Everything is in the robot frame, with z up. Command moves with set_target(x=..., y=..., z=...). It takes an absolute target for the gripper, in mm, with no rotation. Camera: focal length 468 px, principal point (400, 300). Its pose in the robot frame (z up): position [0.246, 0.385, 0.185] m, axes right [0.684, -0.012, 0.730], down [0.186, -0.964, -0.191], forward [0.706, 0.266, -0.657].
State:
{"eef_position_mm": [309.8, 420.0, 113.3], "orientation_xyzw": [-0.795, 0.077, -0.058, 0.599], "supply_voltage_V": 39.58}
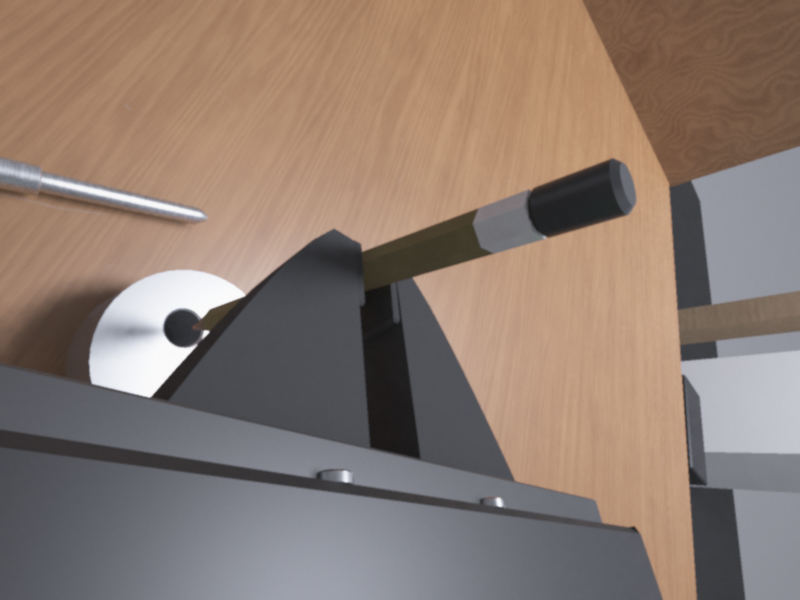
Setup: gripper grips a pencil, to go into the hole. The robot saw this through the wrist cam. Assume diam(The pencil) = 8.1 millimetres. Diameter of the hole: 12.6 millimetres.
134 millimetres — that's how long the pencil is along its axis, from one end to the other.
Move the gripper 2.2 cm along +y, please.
set_target(x=309.8, y=442.0, z=113.3)

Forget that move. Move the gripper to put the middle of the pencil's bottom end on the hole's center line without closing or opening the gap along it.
set_target(x=309.8, y=421.1, z=113.3)
